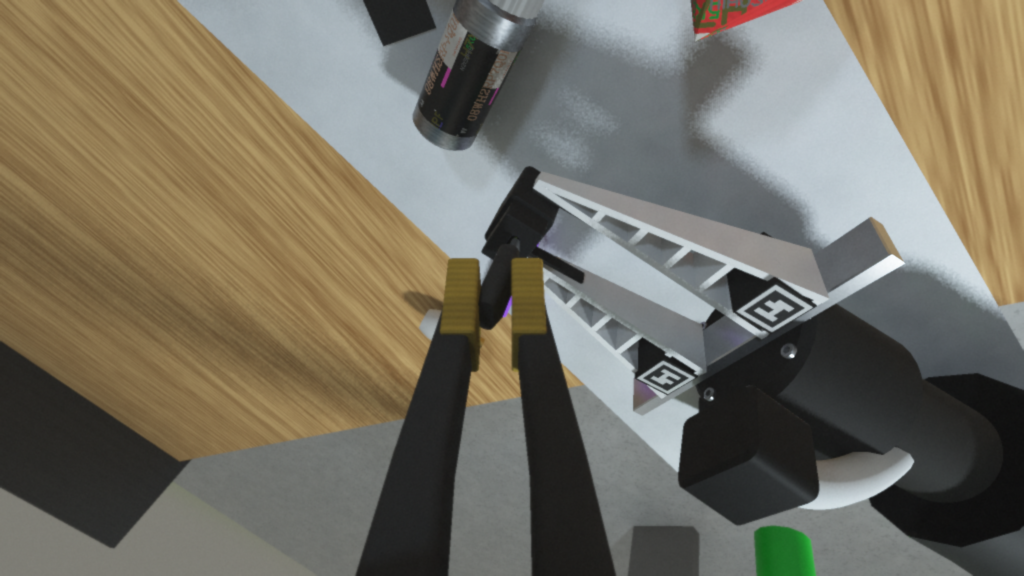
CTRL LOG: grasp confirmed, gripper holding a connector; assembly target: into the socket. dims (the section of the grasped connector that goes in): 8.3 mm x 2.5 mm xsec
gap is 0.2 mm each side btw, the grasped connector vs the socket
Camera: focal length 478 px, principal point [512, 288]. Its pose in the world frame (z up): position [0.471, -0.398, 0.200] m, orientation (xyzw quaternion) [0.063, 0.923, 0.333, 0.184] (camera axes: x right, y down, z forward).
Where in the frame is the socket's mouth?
[510, 245]
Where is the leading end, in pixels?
[515, 248]
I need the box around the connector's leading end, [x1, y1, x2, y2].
[511, 237, 519, 259]
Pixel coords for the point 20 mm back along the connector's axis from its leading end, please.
[496, 290]
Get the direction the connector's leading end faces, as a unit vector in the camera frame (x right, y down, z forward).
[0.26, -0.64, 0.72]
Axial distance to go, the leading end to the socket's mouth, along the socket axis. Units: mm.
0 mm
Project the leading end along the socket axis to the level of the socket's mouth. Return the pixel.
[515, 248]
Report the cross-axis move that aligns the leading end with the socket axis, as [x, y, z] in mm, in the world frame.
[1.4, -1.2, 0.1]
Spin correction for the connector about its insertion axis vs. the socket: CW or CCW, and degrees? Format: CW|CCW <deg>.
CW 27
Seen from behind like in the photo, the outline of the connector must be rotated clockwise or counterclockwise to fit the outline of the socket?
clockwise
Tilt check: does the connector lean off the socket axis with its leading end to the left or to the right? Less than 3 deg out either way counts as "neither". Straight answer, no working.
neither
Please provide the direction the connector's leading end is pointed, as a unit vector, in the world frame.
[0.04, 0.00, -1.00]
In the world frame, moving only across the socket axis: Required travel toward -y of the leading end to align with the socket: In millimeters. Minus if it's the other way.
+1
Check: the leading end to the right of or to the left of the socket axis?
right
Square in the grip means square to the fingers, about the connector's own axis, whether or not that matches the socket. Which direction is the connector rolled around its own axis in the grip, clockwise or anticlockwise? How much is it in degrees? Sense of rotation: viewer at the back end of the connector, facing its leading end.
1 deg clockwise
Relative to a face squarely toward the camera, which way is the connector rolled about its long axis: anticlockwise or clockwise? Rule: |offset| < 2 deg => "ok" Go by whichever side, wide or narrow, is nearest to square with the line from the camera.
anticlockwise
